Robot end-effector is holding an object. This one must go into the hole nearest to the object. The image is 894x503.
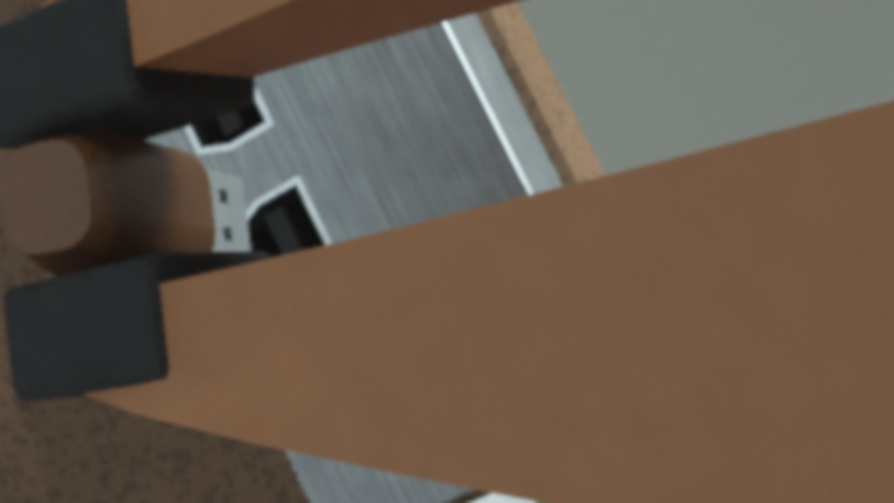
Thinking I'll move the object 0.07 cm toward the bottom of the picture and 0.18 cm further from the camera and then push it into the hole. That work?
Not yet. Swing the object's back end 2 degrees toward the bottom of the picture, pivoting on its tip. Roll it 19 degrees anticlockwise, as seen from its back end. Then make that move, and slide it straight in.
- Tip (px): (213, 225)
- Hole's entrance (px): (282, 236)
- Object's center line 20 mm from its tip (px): (123, 210)
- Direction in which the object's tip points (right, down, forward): [0.45, -0.06, 0.89]
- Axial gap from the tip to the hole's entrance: 2.53 cm
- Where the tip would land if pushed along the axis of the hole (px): (297, 231)
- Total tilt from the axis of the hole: 2 degrees
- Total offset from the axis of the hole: 0.19 cm
